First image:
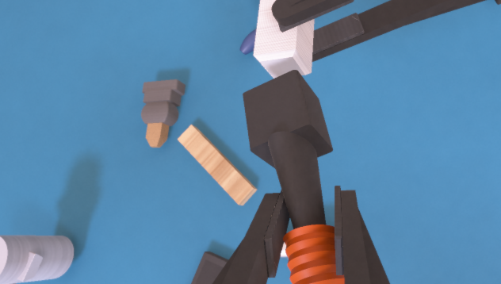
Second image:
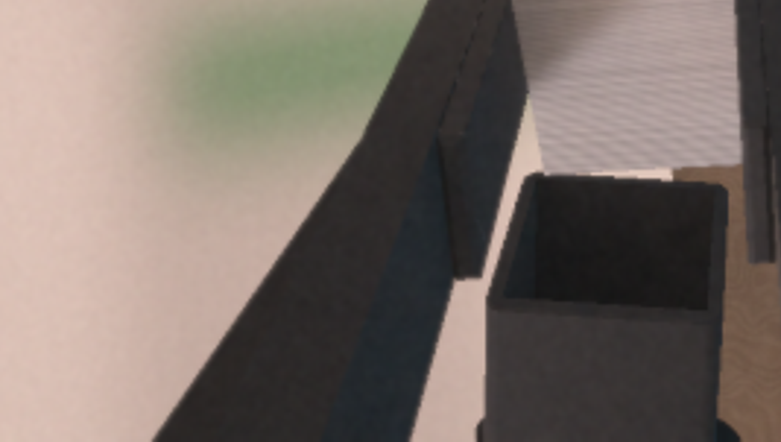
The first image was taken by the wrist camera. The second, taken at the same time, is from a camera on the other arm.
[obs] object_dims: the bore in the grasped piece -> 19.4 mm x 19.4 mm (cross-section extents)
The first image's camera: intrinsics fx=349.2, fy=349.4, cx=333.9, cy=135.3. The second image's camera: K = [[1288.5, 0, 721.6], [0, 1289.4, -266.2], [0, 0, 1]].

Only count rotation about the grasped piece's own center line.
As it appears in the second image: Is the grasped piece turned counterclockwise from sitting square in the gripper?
no
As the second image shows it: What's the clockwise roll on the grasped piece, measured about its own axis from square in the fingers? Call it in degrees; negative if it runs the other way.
+19
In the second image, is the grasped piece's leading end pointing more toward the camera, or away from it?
toward
